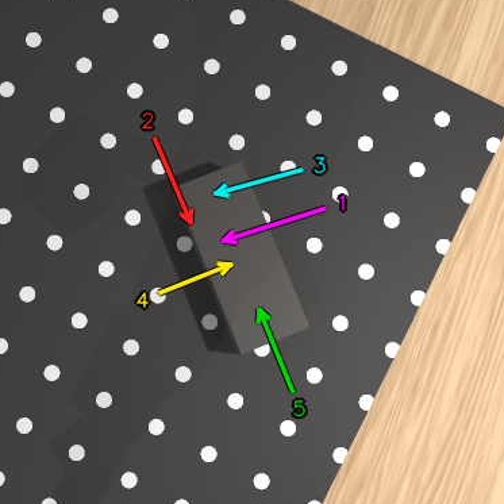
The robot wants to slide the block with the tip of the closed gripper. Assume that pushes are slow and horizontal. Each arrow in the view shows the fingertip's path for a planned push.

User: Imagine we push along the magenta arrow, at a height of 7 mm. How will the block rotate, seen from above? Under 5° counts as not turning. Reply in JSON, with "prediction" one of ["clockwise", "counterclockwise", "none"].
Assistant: {"prediction": "counterclockwise"}
